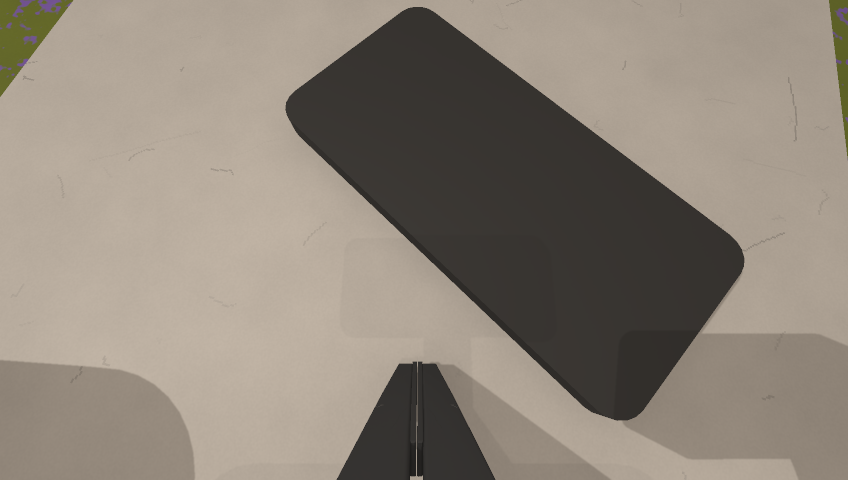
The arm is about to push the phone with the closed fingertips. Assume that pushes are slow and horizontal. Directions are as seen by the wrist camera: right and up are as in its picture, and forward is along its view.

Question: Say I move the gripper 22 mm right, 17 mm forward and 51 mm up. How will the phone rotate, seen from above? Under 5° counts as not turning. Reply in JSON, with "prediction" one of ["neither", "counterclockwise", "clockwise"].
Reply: {"prediction": "neither"}

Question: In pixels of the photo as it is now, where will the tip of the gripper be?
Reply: [481, 212]

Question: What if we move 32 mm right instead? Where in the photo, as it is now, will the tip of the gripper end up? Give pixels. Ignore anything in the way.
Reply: [522, 375]

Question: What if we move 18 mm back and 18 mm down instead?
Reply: [416, 474]

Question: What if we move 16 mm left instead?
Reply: [363, 375]

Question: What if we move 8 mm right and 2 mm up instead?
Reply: [442, 369]

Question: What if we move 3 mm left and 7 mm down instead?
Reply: [406, 397]
